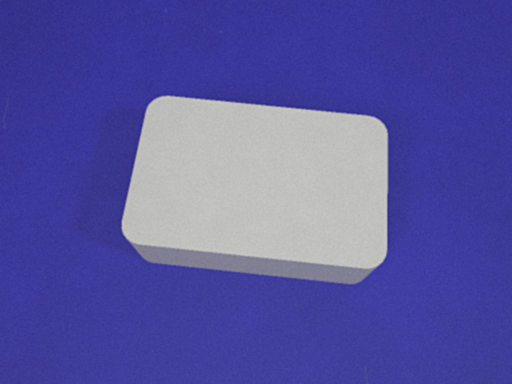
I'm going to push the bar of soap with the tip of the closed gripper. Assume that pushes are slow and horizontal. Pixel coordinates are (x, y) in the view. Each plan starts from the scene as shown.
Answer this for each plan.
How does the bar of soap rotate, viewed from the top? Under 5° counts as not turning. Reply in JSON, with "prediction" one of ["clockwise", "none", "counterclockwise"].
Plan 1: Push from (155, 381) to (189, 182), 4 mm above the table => {"prediction": "clockwise"}
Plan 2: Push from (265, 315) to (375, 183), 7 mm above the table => {"prediction": "counterclockwise"}
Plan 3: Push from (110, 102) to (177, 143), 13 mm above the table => {"prediction": "none"}
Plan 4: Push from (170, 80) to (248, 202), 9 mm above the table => {"prediction": "counterclockwise"}
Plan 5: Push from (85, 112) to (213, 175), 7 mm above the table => {"prediction": "none"}
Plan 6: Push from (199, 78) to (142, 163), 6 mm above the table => {"prediction": "counterclockwise"}
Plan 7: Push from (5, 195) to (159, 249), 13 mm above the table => {"prediction": "counterclockwise"}
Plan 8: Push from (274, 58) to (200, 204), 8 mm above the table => {"prediction": "counterclockwise"}
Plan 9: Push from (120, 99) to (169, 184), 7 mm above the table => {"prediction": "counterclockwise"}
